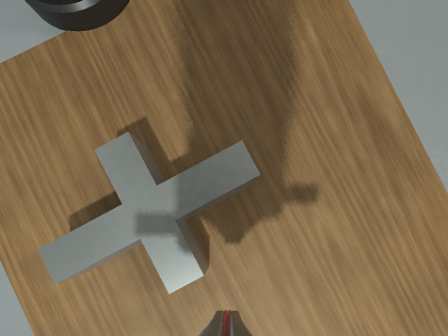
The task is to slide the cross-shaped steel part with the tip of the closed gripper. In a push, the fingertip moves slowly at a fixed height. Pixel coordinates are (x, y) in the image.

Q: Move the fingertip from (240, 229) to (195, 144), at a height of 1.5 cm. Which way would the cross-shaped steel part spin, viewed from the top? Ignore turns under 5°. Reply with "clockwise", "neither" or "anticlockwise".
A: anticlockwise
